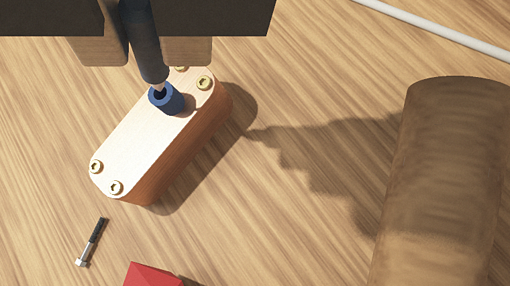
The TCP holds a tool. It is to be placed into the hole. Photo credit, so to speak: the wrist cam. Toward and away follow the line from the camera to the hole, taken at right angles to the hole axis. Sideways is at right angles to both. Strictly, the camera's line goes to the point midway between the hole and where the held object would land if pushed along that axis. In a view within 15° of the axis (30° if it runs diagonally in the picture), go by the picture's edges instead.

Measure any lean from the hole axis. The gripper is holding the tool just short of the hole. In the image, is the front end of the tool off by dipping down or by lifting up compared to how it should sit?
down
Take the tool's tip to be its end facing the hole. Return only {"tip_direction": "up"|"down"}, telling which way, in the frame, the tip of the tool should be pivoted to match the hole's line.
{"tip_direction": "up"}
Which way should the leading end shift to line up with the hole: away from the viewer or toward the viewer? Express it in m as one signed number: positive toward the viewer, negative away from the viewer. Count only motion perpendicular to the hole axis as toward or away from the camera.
-0.0026
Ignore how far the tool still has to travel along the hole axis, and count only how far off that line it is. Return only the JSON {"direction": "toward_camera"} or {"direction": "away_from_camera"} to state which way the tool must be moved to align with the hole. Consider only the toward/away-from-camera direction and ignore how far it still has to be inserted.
{"direction": "away_from_camera"}
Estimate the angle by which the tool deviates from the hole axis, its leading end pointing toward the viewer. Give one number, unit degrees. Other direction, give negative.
-16
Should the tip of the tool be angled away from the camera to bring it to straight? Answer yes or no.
no
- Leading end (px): x=160, y=90
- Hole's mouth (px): x=160, y=92
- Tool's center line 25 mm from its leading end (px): x=151, y=58
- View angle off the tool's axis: 23°
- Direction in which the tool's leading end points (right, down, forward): [0.00, 0.20, 0.98]
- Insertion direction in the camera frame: [0.35, 0.20, 0.91]
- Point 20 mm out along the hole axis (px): x=132, y=69
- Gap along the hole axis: 0.0044 m
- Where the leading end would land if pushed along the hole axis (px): x=165, y=95
